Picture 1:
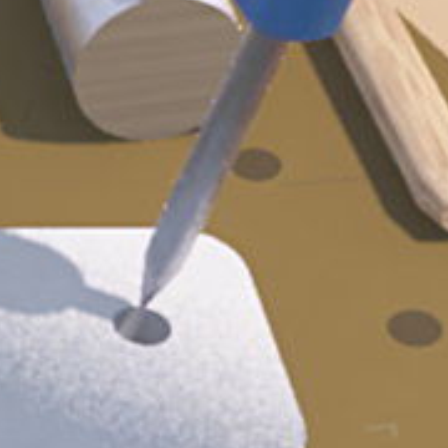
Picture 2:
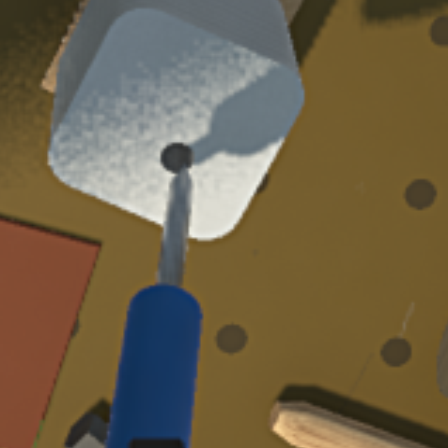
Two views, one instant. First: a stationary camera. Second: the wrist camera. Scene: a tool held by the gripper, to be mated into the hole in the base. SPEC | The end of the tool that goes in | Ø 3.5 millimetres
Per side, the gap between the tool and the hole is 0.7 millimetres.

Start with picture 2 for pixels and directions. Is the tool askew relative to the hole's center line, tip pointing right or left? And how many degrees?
Right, 7°
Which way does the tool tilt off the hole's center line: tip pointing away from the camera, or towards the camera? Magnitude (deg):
Towards, 7°
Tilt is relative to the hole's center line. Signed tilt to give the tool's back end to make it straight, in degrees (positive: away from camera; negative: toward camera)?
-7°
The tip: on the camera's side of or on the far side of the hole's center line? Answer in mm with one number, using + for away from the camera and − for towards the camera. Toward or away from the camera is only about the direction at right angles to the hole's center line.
0.6
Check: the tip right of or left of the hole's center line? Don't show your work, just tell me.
Right
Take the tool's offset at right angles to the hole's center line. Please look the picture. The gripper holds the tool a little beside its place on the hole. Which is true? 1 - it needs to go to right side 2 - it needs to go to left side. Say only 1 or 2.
2
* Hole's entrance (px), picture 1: [142, 326]
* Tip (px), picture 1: [142, 305]
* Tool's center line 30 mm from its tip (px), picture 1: [276, 18]
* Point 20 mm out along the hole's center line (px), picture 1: [187, 129]
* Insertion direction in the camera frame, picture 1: [-0.16, 0.80, 0.58]
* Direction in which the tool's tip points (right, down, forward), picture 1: [-0.33, 0.76, 0.56]
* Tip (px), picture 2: [184, 165]
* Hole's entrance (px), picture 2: [177, 158]
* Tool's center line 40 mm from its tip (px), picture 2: [158, 360]
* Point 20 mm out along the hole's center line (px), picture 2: [181, 229]
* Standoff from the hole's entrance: 1.2 mm
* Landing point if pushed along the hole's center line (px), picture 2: [184, 161]
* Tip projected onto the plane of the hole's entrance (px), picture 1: [139, 317]
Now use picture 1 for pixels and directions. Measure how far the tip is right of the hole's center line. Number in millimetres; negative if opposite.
-0.4
